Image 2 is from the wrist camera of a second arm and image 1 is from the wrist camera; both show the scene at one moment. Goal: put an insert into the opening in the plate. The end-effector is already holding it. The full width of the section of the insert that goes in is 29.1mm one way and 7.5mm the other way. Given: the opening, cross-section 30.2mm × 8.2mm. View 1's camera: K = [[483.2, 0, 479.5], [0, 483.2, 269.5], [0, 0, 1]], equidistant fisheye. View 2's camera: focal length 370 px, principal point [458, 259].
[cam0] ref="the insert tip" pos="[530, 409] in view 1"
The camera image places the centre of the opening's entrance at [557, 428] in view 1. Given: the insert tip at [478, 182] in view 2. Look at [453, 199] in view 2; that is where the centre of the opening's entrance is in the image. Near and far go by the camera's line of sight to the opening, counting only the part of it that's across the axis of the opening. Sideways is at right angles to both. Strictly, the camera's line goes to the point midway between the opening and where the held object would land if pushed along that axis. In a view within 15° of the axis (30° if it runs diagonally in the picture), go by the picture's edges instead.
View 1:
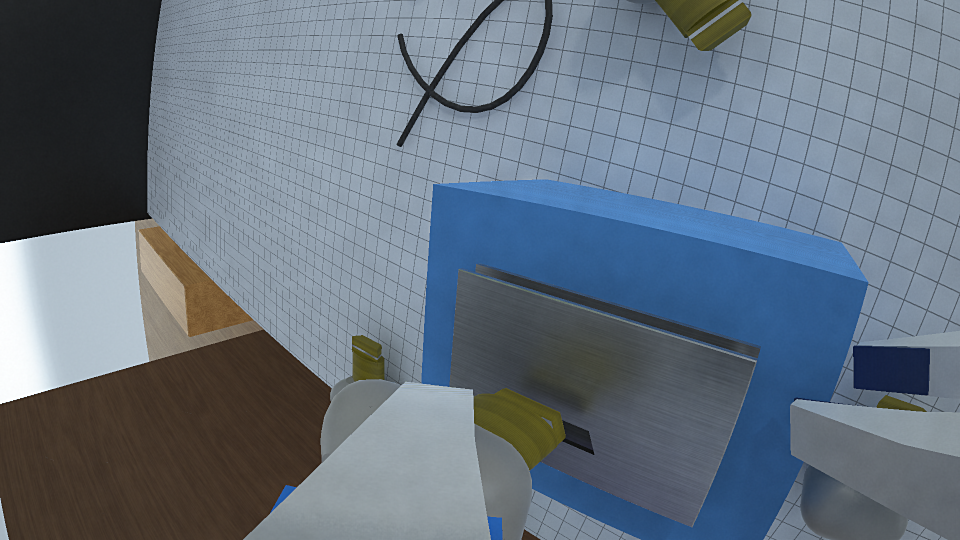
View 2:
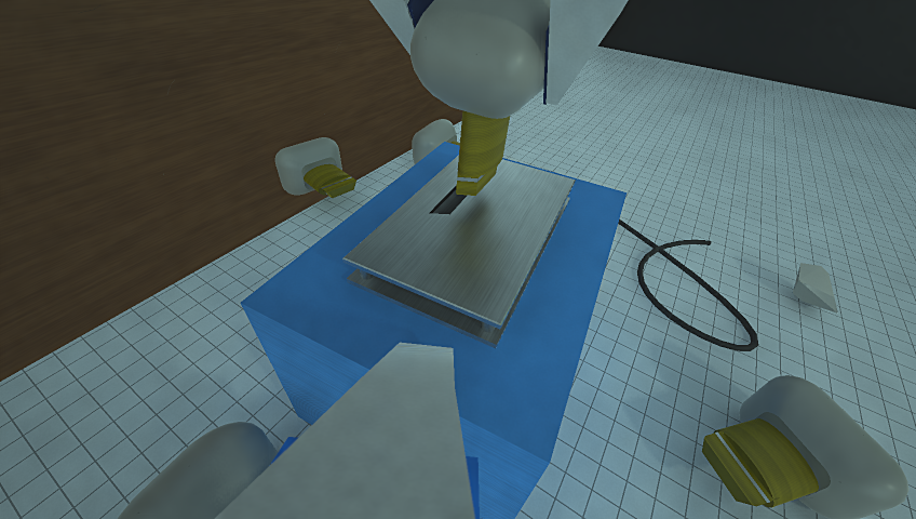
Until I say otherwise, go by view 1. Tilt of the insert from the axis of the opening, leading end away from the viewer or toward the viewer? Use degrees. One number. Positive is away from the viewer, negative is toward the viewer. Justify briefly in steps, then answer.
If it were straight, the insert would be seen about 41° from end-on
It's seen about 40° from end-on
Its rear end leans 41 - 40 = 1° toward the viewer, so its leading end points away from the viewer
Answer: +1
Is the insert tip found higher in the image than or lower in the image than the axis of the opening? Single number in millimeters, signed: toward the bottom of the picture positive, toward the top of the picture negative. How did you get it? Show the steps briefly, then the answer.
Leading end at [530, 409], opening at [557, 428]
Gap along the axis ≈ 7.2 mm
Pushed straight in, it lands at [542, 400]
Its miss has a component of 31.5 px toward the top of the picture
Scale that way ≈ 2.92 px/mm
Offset = 31.5 / 2.92 = 10.8 mm
Answer: -10.8
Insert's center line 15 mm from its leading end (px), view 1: [504, 427]
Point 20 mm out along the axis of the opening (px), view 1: [526, 456]
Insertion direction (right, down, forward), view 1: [0.60, -0.17, 0.78]
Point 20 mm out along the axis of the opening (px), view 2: [456, 157]
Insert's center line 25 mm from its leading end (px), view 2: [485, 127]
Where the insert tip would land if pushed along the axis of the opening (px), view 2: [476, 196]
